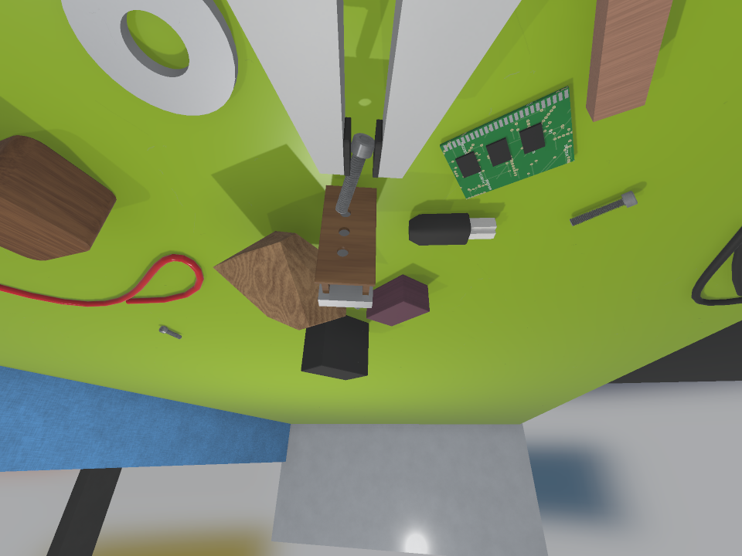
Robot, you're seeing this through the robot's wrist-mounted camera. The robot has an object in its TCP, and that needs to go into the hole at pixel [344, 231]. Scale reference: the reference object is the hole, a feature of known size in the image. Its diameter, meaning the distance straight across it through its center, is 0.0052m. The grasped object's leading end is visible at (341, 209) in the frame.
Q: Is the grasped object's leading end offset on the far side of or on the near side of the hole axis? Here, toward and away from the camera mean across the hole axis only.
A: Near side
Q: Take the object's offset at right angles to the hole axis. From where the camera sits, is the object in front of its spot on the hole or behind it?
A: in front
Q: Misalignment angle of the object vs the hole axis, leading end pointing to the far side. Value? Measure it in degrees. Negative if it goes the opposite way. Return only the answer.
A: -10.1
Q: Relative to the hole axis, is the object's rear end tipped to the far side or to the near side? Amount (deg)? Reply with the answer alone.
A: Far side, 10.1°
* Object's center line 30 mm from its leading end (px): (364, 140)
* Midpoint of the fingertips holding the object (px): (361, 166)
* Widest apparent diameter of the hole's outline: 11 px
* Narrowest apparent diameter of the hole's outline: 9 px
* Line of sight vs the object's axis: 52.8°
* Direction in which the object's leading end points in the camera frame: [-0.33, 0.61, 0.72]
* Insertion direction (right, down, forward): [-0.06, 0.48, 0.87]
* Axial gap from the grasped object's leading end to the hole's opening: 20.9 mm
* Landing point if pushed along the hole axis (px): (342, 240)
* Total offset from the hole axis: 5.3 mm
